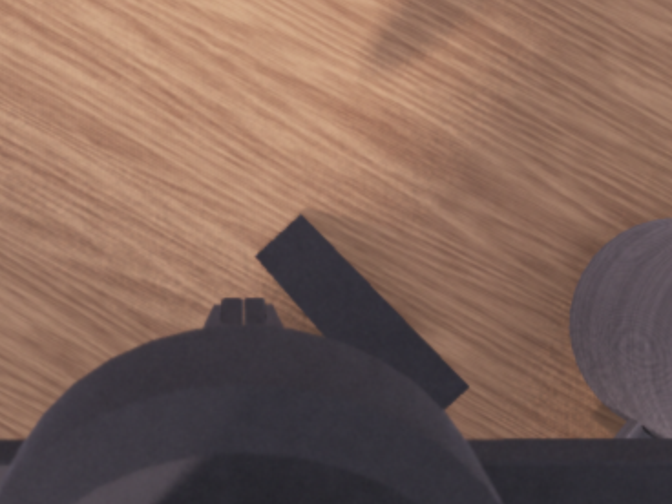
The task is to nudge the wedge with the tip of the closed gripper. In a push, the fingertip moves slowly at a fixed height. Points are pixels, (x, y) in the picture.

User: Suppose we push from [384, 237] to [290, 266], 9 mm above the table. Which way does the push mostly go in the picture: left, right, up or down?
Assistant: left

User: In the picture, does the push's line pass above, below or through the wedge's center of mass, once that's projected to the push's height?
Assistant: Above it

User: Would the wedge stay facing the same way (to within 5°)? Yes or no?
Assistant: No
